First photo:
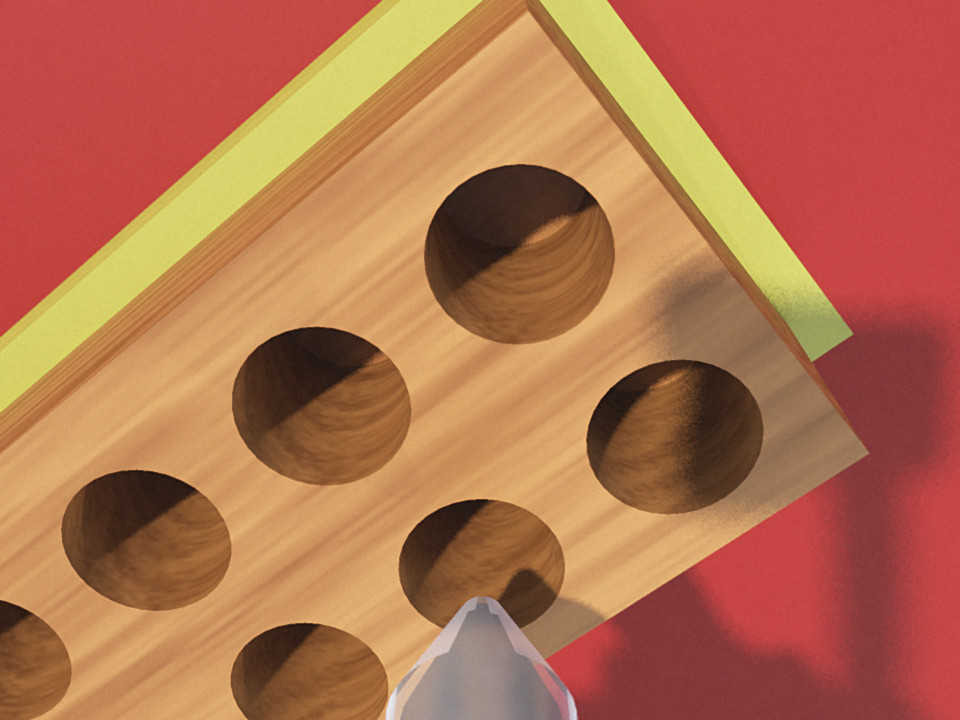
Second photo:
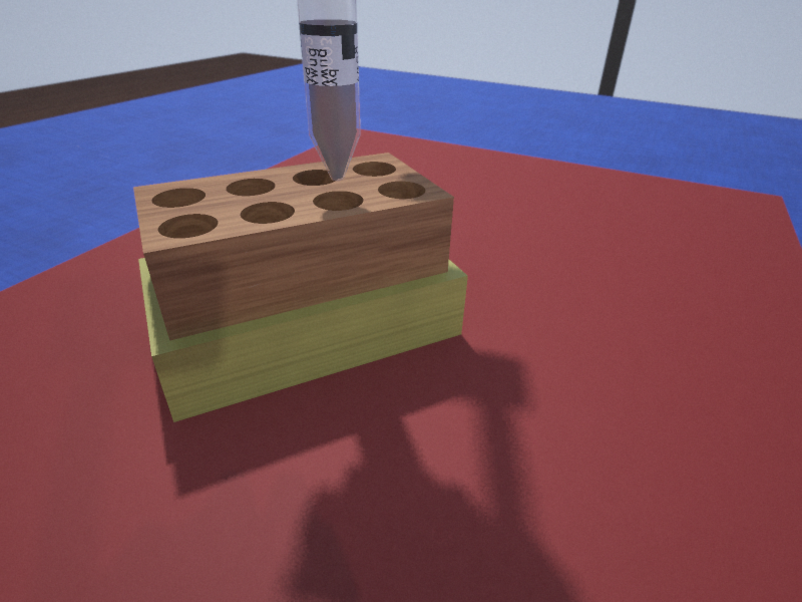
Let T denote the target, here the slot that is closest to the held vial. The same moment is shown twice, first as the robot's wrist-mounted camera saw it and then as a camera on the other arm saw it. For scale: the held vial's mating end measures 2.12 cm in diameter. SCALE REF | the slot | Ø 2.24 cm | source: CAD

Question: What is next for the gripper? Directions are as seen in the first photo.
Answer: It's lined up and straight, so push it straight in.
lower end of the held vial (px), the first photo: (482, 613)
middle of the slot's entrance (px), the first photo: (481, 569)
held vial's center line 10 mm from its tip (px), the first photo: (481, 667)
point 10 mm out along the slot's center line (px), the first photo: (481, 617)
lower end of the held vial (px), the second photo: (337, 178)
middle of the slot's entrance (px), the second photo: (338, 200)
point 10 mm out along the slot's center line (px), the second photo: (337, 178)
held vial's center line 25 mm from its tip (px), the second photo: (334, 119)
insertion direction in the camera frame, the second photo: [-0.02, 0.83, 0.56]
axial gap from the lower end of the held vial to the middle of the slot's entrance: 9.8 mm
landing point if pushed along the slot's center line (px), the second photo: (338, 200)
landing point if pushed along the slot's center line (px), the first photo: (481, 567)
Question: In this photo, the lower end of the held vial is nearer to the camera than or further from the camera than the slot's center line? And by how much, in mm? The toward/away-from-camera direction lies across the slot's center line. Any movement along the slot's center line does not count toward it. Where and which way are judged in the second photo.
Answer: further, 0.4 mm
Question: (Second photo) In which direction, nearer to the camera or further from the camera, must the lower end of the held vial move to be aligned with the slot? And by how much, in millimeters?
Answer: nearer, 0.4 mm
